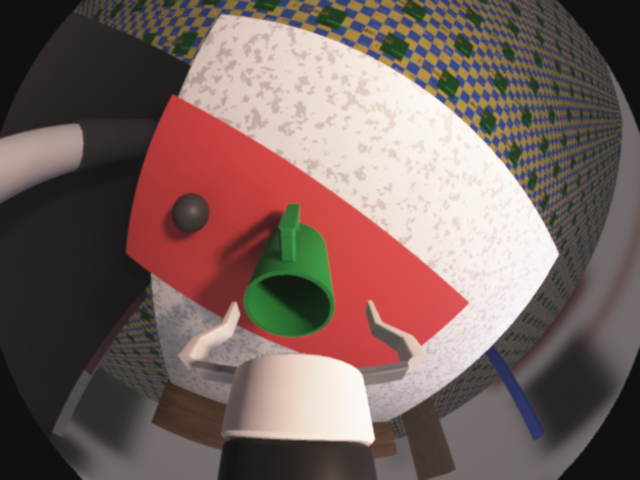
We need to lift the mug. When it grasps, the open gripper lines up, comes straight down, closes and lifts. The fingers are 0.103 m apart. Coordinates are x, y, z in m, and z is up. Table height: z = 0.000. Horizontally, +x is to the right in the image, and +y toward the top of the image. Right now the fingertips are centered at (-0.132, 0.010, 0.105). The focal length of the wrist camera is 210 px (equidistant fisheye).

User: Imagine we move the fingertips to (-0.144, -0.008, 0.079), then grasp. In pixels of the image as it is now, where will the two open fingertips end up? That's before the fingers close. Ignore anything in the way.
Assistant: (237, 303) and (345, 303)

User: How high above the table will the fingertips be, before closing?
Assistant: 0.079 m

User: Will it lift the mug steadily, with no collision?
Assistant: Yes.

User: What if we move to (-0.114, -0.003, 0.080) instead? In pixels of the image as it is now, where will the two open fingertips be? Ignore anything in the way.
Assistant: (266, 301) and (376, 298)

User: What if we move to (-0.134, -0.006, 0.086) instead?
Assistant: (245, 307) and (357, 306)

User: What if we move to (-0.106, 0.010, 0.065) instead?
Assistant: (275, 280) and (382, 277)

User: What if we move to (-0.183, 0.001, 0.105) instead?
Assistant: (190, 311) and (302, 317)

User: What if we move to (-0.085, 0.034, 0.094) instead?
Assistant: (293, 277) and (419, 272)

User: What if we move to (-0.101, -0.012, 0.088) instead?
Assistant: (280, 314) and (390, 309)
